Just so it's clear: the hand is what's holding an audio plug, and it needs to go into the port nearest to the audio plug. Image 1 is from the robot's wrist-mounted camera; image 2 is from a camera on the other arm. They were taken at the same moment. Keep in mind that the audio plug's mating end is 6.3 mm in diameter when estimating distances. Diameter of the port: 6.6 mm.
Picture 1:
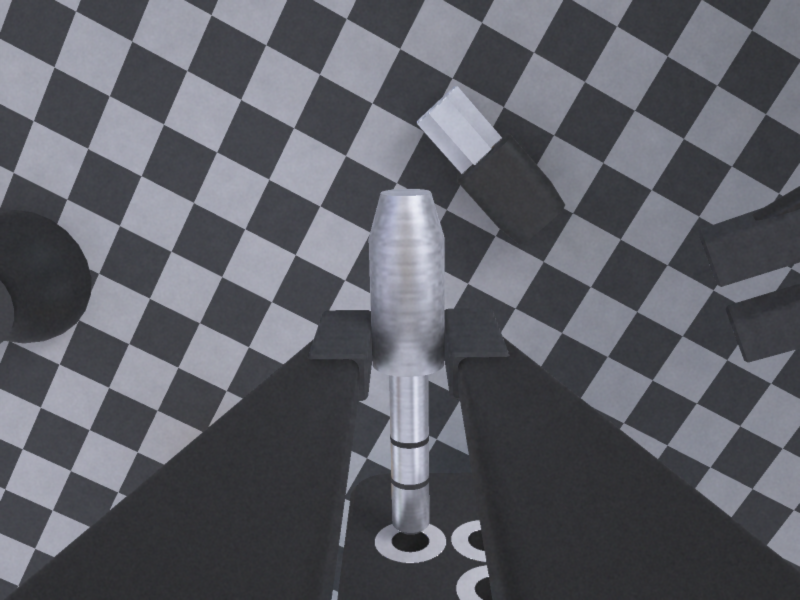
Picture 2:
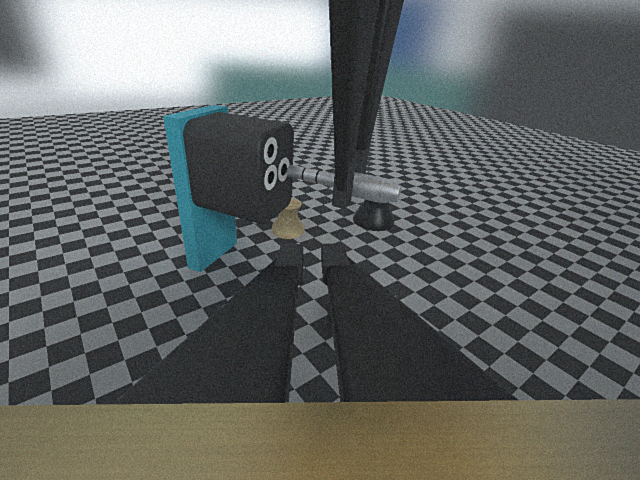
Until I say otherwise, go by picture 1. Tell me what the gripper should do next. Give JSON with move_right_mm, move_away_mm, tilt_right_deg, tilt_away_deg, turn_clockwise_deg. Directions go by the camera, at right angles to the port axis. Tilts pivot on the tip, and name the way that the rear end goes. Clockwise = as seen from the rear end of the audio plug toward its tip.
{"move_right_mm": -0.1, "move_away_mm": 0.0, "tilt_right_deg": 0, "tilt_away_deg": 0, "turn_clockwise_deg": 0}
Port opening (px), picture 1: [410, 541]
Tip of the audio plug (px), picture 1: [410, 527]
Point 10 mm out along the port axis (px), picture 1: [409, 489]
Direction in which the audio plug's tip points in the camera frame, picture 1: [0.02, 0.96, 0.28]
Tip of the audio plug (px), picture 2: [288, 170]
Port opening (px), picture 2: [283, 169]
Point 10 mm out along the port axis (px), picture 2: [301, 173]
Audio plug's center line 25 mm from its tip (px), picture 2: [333, 180]
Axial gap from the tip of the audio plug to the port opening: 3 mm
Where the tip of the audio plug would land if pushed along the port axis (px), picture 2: [283, 169]
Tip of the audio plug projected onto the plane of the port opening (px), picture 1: [411, 541]
